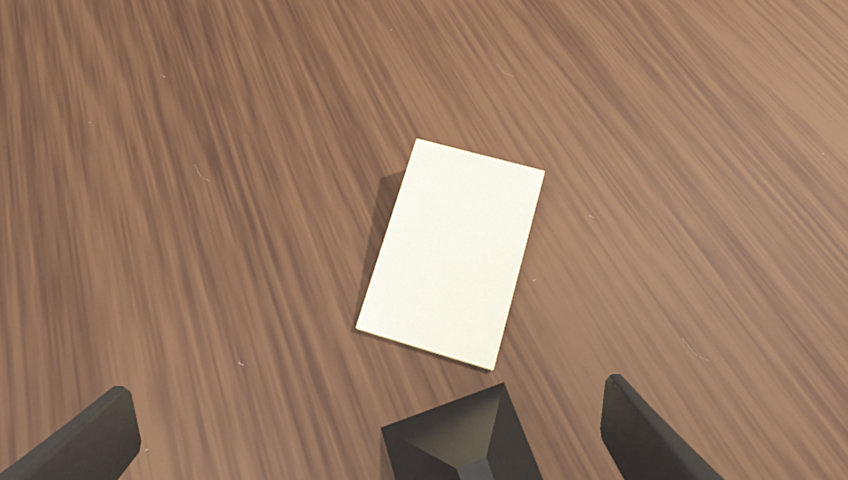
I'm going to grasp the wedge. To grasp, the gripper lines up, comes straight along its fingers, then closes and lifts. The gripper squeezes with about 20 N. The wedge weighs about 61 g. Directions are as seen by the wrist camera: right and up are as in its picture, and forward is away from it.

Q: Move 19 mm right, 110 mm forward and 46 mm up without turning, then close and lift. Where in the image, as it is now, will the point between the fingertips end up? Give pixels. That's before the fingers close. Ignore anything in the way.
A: [441, 218]

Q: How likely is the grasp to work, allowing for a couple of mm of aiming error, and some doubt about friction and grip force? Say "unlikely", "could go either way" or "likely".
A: likely
